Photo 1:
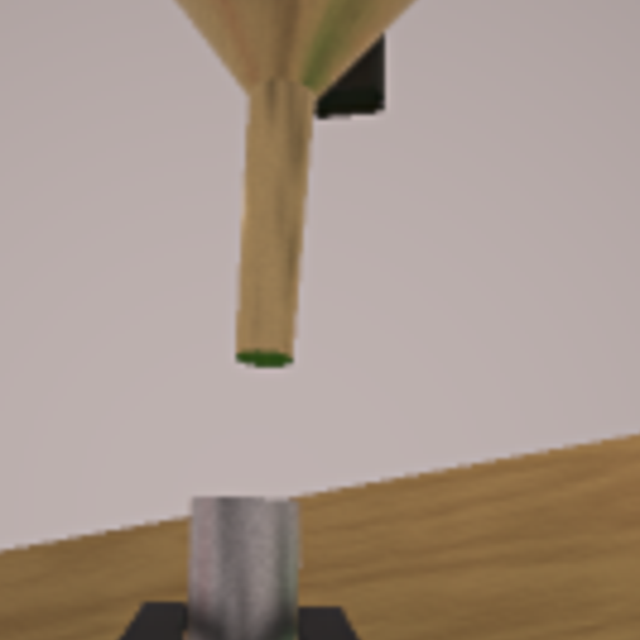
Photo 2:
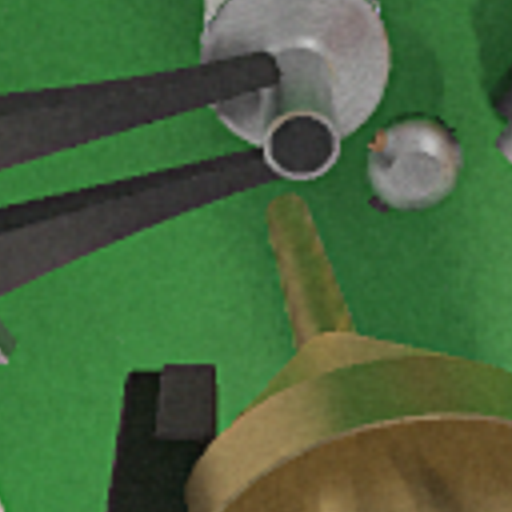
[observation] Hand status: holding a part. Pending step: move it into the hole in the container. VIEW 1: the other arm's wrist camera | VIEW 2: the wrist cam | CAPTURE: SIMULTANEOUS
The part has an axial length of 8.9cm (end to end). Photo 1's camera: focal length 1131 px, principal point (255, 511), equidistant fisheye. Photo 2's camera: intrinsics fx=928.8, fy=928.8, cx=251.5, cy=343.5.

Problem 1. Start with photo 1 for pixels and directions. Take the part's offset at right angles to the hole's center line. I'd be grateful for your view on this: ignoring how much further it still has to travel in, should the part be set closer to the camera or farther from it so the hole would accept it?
farther

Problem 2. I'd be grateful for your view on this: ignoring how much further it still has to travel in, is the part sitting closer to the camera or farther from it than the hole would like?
closer

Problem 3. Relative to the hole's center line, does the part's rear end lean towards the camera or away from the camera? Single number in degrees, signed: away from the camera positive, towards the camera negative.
7

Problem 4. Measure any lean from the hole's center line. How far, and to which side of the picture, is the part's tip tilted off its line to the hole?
2° to the left

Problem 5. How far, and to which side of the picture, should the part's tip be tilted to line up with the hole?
2° to the right
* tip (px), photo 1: (263, 358)
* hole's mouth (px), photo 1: (246, 500)
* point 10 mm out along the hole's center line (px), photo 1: (248, 435)
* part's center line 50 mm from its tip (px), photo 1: (283, 76)
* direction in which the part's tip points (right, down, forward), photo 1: [-0.07, 0.98, -0.17]
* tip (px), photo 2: (286, 212)
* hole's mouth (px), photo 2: (301, 145)
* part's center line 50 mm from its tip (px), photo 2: (336, 373)
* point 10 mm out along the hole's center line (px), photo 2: (303, 168)
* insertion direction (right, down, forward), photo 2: [0.00, -0.65, 0.76]
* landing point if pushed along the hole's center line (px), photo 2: (283, 161)
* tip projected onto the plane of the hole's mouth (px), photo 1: (259, 498)
